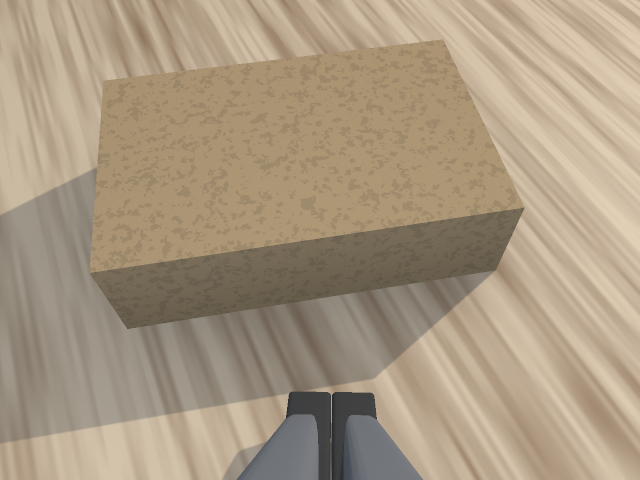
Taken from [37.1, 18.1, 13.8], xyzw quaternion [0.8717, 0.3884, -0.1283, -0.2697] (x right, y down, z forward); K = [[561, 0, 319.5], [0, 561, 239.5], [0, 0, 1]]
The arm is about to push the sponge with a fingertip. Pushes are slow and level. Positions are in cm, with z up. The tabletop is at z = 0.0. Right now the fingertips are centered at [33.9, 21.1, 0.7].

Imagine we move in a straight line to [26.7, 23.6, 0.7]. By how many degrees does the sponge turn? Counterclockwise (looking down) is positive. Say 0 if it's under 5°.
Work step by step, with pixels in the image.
The push goes from [331, 404] to [234, 179].
In the image, it goes mostly up.
The center of mass is at [296, 173]. Projected to the push's height, it's at [297, 190].
The push's line passes left of the center of mass.
Pushing up, left of the center of mass, turns it clockwise.
Answer: -29
